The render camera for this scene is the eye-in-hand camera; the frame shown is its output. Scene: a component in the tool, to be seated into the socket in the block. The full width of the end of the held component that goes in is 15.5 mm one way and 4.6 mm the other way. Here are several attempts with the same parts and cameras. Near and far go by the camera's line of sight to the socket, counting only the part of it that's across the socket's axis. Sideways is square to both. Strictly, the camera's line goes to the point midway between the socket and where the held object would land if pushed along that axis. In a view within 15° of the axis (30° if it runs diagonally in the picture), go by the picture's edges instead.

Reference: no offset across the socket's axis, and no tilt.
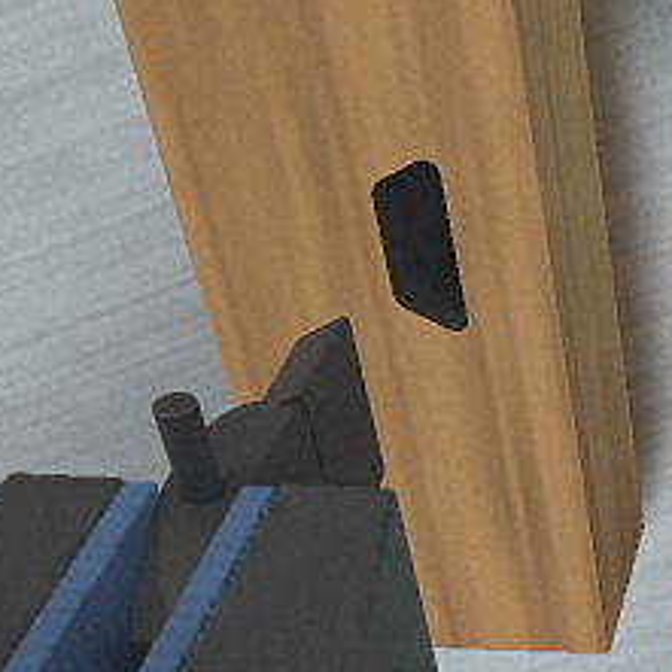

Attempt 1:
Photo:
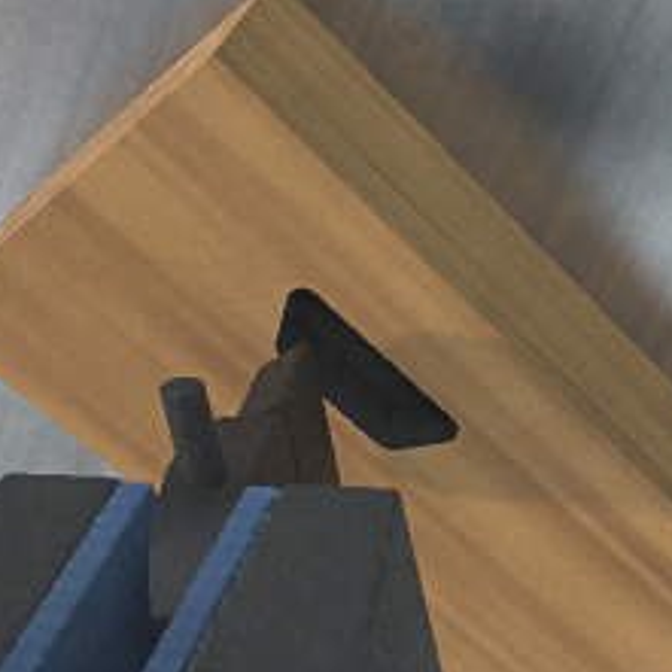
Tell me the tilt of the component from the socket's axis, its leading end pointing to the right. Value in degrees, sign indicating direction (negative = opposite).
0.0
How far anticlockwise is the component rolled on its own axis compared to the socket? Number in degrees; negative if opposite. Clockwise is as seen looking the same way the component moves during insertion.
-37.8
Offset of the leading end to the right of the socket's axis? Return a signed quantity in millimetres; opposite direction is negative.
-3
